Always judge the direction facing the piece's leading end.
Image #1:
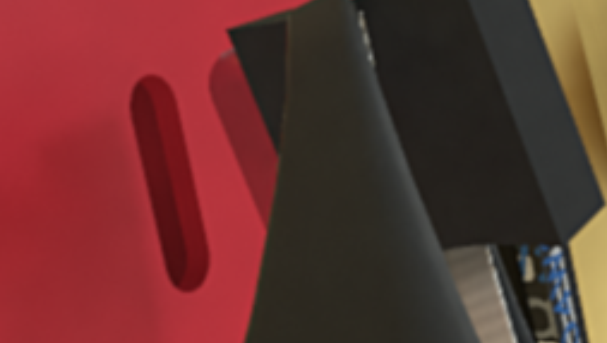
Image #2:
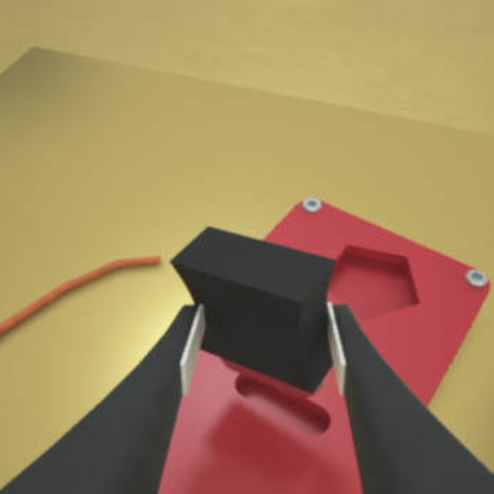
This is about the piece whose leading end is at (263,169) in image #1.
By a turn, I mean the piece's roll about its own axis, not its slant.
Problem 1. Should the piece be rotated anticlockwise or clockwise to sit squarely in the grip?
clockwise
